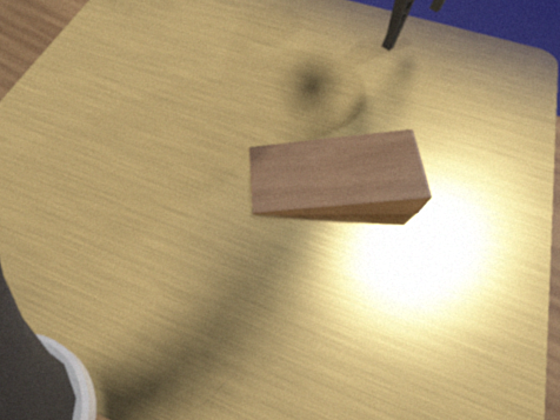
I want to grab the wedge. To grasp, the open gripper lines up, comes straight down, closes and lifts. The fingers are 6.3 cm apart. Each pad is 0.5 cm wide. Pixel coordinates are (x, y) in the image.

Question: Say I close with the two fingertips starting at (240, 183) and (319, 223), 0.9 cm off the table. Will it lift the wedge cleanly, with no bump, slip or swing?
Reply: No.
